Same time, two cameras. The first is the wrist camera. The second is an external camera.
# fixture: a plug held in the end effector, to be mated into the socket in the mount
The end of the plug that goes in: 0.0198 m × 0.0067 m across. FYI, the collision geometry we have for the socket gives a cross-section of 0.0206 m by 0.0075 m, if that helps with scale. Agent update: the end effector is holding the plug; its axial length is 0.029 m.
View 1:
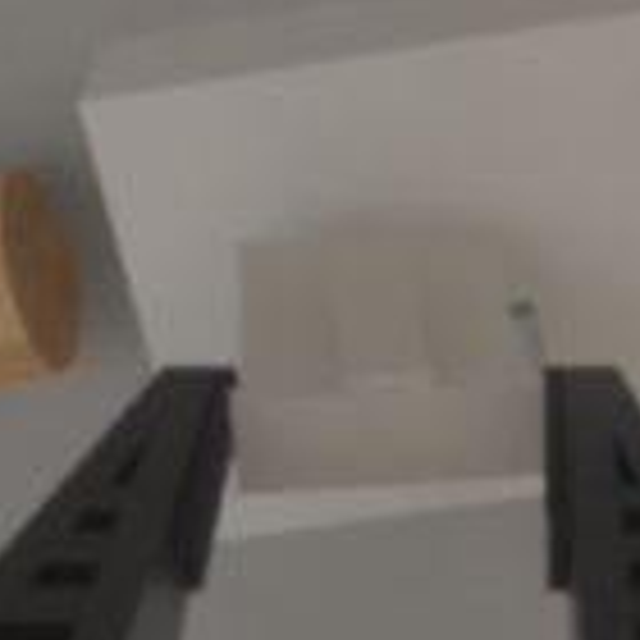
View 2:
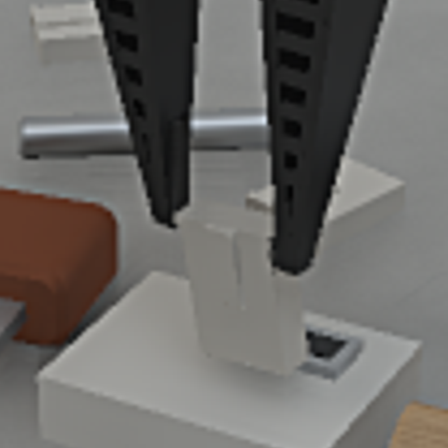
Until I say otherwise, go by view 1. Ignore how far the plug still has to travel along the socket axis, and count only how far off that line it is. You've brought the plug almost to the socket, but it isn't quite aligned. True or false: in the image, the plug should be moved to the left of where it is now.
False
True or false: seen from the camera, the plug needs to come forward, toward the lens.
False
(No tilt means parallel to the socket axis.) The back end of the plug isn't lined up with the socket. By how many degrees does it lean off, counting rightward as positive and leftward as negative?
+7°
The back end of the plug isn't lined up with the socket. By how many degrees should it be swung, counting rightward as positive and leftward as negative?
-7°
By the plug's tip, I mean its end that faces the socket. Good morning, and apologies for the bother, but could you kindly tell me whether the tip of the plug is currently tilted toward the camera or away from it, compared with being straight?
Away
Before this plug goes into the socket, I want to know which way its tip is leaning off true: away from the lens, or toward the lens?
Away from the lens
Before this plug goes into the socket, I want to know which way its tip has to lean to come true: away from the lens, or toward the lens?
Toward the lens
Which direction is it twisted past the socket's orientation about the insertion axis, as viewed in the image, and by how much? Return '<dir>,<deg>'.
clockwise,10
